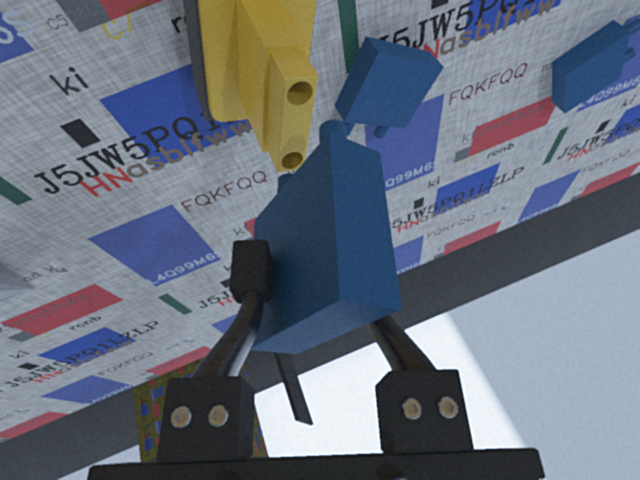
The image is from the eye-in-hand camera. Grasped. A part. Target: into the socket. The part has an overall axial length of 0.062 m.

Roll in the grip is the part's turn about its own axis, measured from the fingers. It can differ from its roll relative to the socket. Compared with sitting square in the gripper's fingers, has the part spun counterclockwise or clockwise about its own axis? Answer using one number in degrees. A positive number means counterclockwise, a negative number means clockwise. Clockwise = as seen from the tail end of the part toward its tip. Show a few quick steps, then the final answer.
Across its tip, its midline runs from (298, 152) to (319, 159)
Square in the fingers, that would run from (296, 156) to (320, 155)
So it's rolled about 31° clockwise
Final answer: -31
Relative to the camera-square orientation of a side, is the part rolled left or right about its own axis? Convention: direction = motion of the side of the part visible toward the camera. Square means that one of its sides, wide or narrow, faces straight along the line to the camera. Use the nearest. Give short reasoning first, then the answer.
Across its tip, its midline runs from (298, 152) to (319, 159)
Square to the camera, that would run from (296, 156) to (320, 155)
So it's rolled about 31° right
Final answer: right
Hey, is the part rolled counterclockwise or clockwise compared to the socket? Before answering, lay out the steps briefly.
Across its tip, its midline runs from (298, 152) to (319, 159)
Matched to the socket, that would run from (296, 154) to (320, 156)
So it's rolled about 21° clockwise
Final answer: clockwise
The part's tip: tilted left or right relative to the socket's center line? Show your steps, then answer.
Tip at (308, 155)
50 mm back along its center line: (312, 290)
If it were straight, that would be at (367, 275)
The difference has a component of 56.3 px left
At about 3.48 px/mm, that's 56.3 / 3.48 = 16.2 mm
Its tail end leans asin(16.2 / 50) = 19° that way, so its tip points right
Final answer: right
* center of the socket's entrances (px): (295, 130)
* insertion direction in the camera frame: [-0.35, -0.79, 0.50]
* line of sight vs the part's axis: 49 degrees
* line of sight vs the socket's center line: 44 degrees
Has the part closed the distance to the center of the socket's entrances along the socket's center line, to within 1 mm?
no
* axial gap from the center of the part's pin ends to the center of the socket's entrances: 14.2 mm
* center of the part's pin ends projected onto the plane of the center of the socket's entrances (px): (295, 129)
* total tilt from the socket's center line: 19 degrees
